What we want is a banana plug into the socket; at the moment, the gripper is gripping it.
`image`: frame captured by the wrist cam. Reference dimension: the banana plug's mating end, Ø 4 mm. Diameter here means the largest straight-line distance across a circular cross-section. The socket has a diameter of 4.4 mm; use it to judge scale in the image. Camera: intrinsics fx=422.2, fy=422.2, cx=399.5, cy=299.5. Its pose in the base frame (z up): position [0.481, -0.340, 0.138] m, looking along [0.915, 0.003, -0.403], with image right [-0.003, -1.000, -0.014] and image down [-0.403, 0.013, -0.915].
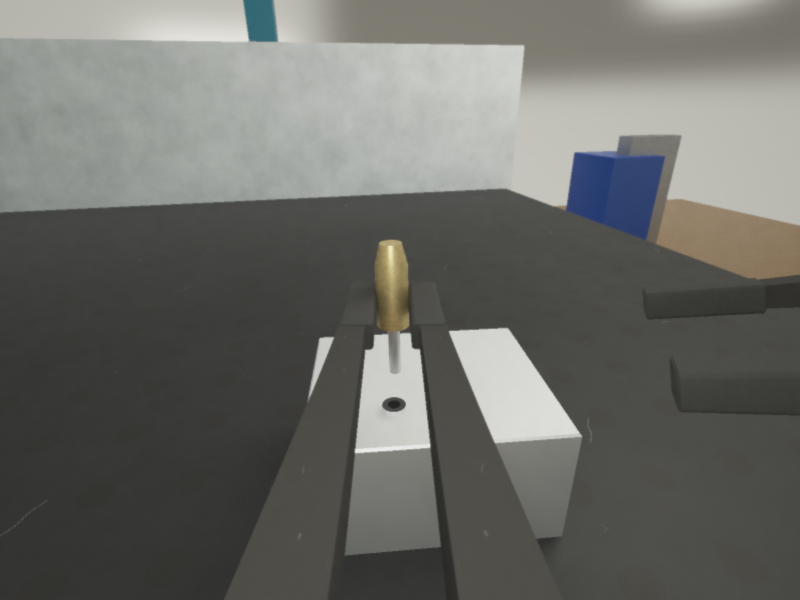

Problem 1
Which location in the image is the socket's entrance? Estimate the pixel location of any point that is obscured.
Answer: (394, 404)
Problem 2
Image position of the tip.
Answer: (395, 372)
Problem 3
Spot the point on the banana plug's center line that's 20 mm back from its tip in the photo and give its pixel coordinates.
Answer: (393, 318)
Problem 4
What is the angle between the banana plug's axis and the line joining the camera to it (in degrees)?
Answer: 57
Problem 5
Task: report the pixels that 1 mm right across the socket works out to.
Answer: 2.9
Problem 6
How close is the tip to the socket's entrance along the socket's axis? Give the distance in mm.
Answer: 10.9 mm
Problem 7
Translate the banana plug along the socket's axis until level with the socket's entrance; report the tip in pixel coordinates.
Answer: (395, 398)
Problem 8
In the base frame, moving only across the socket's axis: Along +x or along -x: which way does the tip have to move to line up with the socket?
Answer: -x
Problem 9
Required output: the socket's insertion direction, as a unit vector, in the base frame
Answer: [0.00, 0.00, -1.00]
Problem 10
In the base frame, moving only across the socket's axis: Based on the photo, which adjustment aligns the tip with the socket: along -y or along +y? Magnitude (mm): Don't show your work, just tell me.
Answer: 0.6 mm +y
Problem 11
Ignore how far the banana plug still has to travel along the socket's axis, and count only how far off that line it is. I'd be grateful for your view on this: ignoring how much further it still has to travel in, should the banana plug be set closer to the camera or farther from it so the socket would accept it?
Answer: closer
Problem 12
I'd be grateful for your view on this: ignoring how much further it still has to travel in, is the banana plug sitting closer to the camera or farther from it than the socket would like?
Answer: farther
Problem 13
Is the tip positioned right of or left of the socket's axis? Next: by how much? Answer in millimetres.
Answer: 0.7 mm right
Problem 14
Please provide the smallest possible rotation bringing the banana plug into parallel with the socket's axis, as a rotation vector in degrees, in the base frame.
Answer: [1, 0, 0]
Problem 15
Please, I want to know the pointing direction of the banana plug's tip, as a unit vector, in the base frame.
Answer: [-0.01, -0.02, -1.00]
